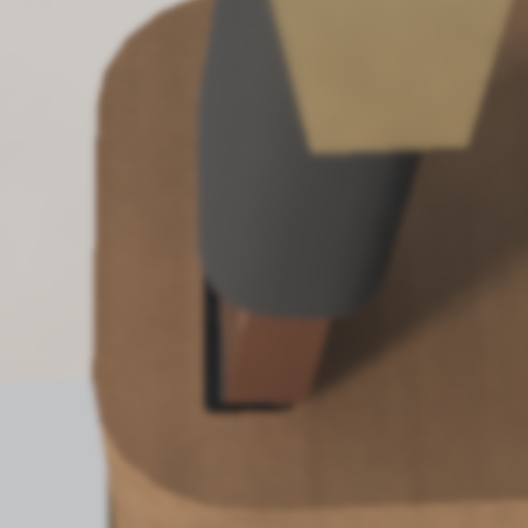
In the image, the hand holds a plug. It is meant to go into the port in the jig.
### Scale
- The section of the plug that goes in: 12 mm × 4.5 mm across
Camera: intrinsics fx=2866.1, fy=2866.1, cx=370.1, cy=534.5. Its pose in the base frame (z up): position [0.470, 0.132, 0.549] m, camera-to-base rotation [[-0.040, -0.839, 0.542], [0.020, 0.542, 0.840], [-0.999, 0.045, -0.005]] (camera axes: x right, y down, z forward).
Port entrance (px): x=247, y=319
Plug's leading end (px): x=264, y=304
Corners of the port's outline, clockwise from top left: x=201, y=232, x=289, y=228, x=295, y=411, x=203, y=415
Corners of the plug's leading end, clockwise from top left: x=221, y=205, x=303, y=209, x=308, y=406, x=223, y=403
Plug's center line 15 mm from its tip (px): x=297, y=156
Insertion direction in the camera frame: [0.02, 0.54, 0.84]
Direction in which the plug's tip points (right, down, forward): [-0.14, 0.41, 0.90]
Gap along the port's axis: 1.3 mm
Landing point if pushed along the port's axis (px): x=265, y=319
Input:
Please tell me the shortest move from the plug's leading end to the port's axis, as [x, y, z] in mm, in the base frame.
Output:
[0.1, 0.0, 0.9]
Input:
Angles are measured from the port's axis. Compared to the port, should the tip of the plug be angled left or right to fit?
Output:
Right.
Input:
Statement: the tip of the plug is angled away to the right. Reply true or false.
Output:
false
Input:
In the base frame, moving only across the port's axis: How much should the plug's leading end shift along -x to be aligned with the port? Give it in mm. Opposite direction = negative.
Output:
-0.1
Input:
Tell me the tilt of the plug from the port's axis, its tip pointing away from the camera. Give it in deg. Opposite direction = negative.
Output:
9
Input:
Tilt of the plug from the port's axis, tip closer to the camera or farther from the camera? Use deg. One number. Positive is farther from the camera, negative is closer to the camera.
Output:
9
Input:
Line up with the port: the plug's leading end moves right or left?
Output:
Left
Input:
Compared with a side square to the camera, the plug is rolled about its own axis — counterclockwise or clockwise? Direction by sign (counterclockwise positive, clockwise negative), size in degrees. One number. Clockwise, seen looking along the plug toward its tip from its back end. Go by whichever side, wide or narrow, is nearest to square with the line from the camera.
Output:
12
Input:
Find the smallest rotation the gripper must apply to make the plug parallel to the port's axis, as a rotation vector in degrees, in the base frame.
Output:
[-9, 0, 9]
